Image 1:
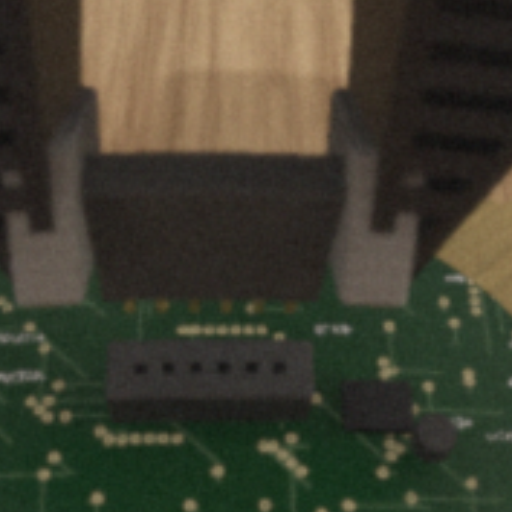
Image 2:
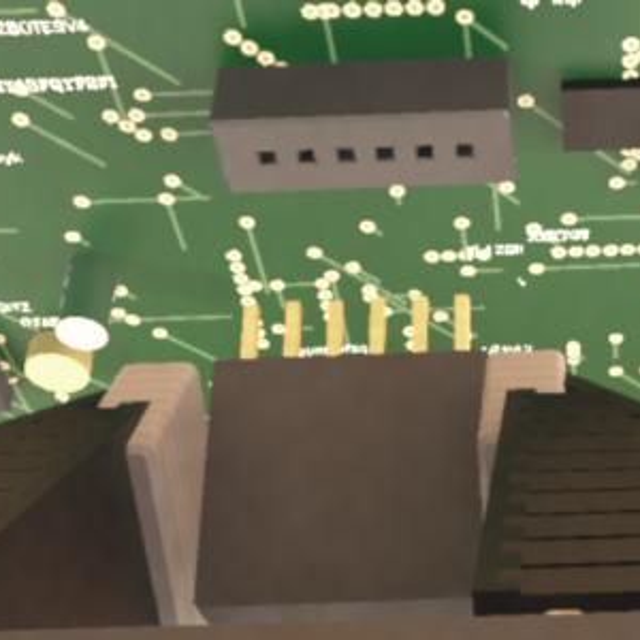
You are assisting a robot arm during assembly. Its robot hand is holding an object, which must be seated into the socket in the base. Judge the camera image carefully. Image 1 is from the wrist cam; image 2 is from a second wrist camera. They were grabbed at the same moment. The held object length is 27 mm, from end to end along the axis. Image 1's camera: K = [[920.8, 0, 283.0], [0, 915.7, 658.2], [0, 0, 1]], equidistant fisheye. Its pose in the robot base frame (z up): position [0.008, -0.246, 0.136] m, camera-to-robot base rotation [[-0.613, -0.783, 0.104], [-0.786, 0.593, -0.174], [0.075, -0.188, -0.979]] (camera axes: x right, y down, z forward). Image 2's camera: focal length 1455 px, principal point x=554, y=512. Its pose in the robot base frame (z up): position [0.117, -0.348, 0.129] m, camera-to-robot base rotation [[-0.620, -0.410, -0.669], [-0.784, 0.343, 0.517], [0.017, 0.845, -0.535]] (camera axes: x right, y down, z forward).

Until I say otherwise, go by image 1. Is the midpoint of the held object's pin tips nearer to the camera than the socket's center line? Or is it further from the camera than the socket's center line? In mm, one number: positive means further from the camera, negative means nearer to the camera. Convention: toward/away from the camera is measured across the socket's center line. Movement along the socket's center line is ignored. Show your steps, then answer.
Image 1: leading end at x=210, y=307, socket at x=209, y=366
Image 2: leading end at x=357, y=303, socket at x=364, y=155
Let g be the gap along the axis, d the offset away from image 1's camera, and s the offset to the right in image 1
s ≈ 0.0 mm
In image 1 it looks 6.7 mm out along the axis: 0.49 g + 0.87 d = 6.7
In image 2 it looks 11.9 mm out along the axis: 0.7 g - 0.7 d - 0.14 s = 11.9
Solving: g = 15.8 mm, d = -1.2 mm
=> -1.2
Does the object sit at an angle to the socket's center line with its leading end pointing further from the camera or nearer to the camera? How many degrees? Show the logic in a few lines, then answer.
Leading end at x=210, y=307
20 mm back along its center line: x=212, y=215
If it were straight, that would be at x=211, y=193
The difference has a component of 20.9 px nearer to the camera
At about 8.21 px/mm, that's 20.9 / 8.21 = 2.5 mm
Its rear end leans asin(2.5 / 20) = 7° that way, so its leading end points further from the camera
=> 7° further
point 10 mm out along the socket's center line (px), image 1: x=209, y=325
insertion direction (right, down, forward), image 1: [-0.07, 0.19, 0.98]
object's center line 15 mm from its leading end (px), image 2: x=351, y=464
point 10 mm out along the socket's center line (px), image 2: x=358, y=240
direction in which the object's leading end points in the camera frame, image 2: [-0.03, -0.91, 0.42]
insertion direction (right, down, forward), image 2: [-0.02, -0.84, 0.53]
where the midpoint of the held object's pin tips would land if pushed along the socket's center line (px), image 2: x=367, y=165
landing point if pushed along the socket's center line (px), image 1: x=209, y=374
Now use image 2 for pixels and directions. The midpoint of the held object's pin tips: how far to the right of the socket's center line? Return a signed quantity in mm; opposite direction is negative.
0.3
